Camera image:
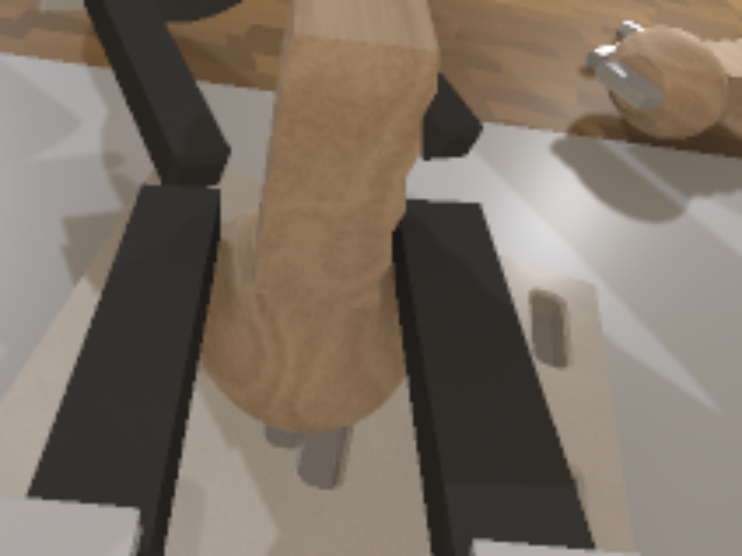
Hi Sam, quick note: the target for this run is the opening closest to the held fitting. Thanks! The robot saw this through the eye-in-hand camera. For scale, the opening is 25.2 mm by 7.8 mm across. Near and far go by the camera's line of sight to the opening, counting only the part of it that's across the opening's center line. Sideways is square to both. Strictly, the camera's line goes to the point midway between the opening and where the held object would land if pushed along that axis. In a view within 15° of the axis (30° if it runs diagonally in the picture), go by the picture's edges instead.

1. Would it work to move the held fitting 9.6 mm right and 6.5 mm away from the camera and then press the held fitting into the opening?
No. Swing the held fitting's back end 5 degrees right, pivoting on its lower end. Twist it 10 degrees clockwise, as seen from its back end. Then make that move, and slide it straight in.
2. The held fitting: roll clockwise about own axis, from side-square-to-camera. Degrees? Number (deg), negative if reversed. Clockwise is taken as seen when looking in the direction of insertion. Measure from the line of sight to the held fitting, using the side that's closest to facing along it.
-6
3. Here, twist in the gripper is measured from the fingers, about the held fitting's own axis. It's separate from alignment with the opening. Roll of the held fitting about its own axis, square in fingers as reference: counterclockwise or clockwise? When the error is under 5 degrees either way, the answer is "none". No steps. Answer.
none
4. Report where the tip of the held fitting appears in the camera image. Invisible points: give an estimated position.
(285,395)
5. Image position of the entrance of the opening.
(327,431)
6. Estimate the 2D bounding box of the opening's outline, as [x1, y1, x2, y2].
[298, 382, 353, 487]
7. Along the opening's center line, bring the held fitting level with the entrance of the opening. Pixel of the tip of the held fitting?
(271,436)
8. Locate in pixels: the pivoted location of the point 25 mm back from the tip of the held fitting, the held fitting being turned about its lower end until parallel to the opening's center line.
(319,297)
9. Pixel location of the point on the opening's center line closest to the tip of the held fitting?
(343,391)
